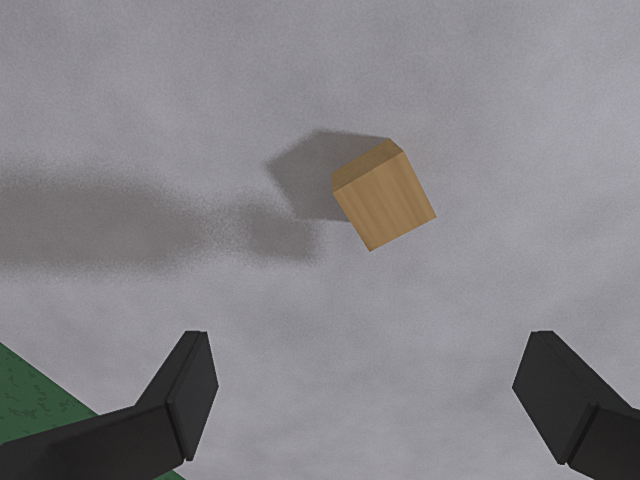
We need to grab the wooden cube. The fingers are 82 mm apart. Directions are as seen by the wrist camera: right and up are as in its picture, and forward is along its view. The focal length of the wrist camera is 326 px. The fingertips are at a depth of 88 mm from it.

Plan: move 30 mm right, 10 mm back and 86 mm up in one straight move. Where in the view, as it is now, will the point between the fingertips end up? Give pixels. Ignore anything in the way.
(498, 15)

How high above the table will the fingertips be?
29 mm

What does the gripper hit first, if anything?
Nothing
